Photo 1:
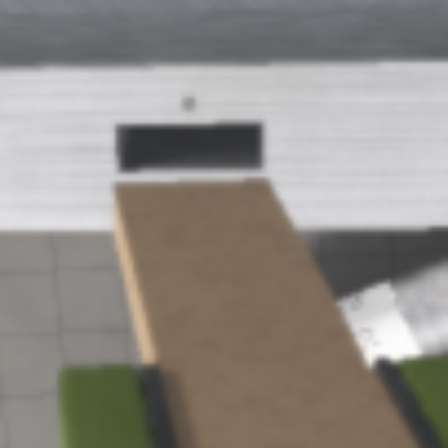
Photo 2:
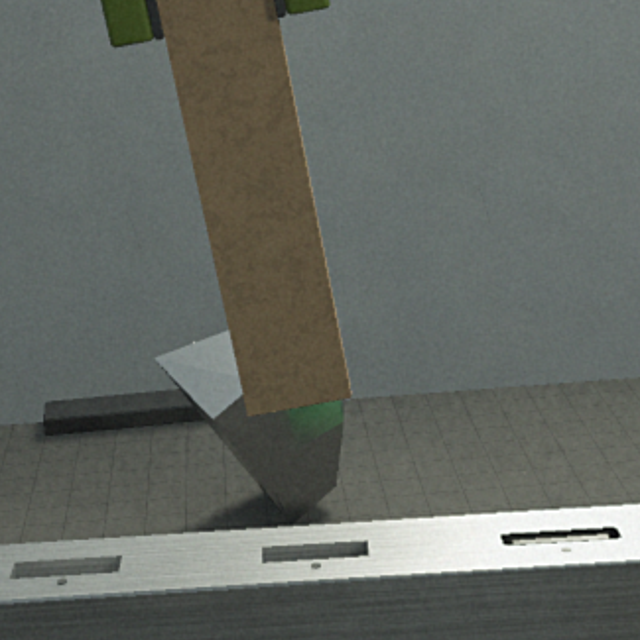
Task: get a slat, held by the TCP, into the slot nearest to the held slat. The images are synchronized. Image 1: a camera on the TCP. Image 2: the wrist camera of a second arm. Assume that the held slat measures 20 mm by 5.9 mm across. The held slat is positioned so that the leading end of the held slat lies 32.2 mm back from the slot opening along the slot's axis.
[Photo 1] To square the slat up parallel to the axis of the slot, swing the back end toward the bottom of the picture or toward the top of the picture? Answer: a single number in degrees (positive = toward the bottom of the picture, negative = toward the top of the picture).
1

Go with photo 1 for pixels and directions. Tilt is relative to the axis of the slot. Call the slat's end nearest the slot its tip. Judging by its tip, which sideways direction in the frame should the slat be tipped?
Right

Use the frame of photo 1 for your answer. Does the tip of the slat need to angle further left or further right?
Further right

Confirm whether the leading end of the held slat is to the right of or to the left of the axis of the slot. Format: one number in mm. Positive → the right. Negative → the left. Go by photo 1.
1.3

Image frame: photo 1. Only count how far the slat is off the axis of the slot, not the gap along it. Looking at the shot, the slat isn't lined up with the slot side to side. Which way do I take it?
Left
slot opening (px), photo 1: (189, 147)
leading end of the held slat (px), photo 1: (189, 202)
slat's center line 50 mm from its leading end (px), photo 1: (236, 323)
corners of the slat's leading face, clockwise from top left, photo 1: (111, 182), (267, 177), (267, 221), (112, 227)
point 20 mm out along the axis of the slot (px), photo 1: (183, 184)
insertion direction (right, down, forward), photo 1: [0.14, -0.28, 0.95]
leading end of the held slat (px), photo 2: (299, 401)
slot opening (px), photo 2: (315, 551)
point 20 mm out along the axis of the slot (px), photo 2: (310, 458)
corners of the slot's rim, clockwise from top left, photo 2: (261, 546), (367, 540), (369, 556), (261, 563)
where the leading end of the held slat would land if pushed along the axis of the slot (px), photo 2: (308, 554)
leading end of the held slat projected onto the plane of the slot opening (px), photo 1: (199, 141)
